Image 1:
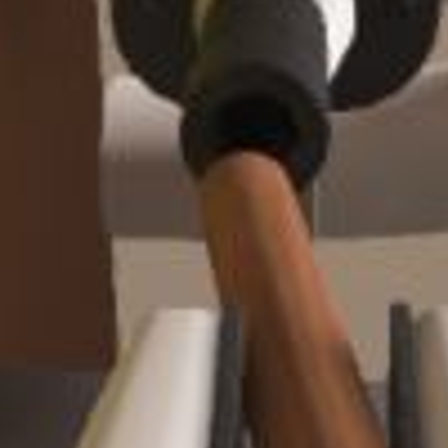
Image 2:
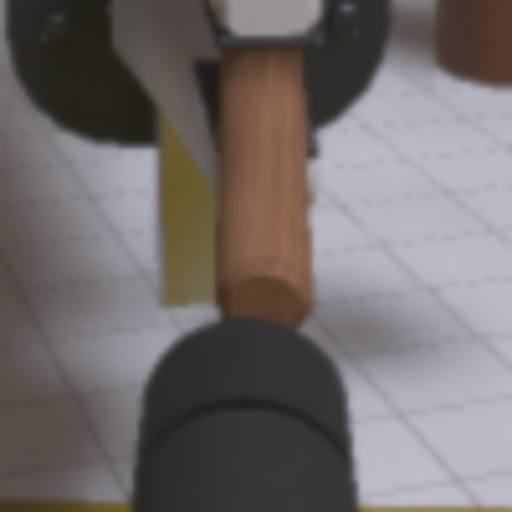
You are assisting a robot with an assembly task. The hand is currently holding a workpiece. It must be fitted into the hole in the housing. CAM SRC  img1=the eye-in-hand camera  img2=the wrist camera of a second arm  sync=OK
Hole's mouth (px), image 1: [254, 136]
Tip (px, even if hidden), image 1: [242, 192]
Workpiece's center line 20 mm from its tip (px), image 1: [268, 277]
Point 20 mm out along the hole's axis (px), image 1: [247, 206]
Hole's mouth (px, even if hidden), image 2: [244, 410]
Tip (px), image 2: [264, 305]
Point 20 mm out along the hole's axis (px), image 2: [244, 305]
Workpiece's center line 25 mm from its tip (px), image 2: [262, 169]
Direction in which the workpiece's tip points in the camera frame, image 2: [0.00, 0.45, -0.89]
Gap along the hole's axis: 21.0 mm
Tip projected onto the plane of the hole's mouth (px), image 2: [267, 415]
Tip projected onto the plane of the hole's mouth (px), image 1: [250, 121]

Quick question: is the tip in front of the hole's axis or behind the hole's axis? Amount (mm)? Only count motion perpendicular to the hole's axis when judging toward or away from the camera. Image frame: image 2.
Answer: 0.5 mm behind

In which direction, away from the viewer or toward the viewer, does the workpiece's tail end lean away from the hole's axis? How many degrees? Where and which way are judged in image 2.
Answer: 9° toward

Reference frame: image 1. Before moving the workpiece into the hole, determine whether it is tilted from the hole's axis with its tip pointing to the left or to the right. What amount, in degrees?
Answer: 9° left

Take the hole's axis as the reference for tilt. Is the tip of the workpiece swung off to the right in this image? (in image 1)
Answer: No.
